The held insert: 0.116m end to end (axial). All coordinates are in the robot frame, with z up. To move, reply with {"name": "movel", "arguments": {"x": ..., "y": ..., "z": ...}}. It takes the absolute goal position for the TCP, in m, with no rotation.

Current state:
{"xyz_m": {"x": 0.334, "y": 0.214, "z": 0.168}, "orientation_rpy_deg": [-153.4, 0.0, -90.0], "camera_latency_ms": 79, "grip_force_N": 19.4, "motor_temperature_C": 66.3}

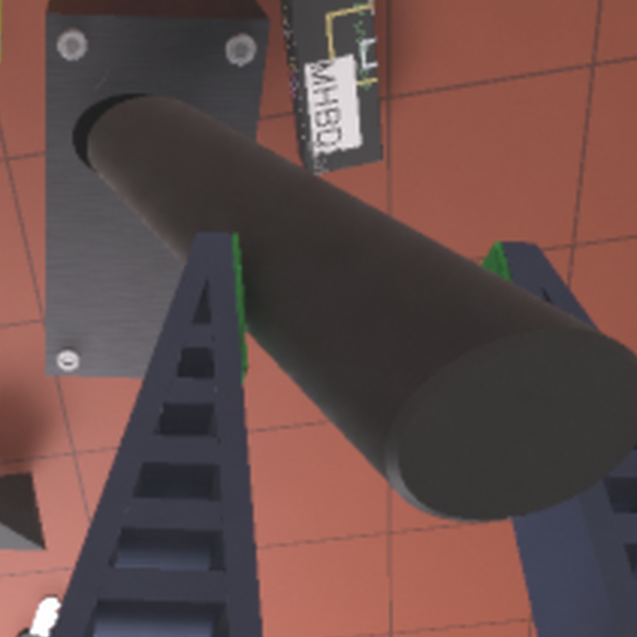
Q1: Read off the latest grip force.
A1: 19.4 N
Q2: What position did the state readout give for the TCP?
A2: {"x": 0.334, "y": 0.214, "z": 0.168}
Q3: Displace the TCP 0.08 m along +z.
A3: {"name": "movel", "arguments": {"x": 0.334, "y": 0.214, "z": 0.248}}
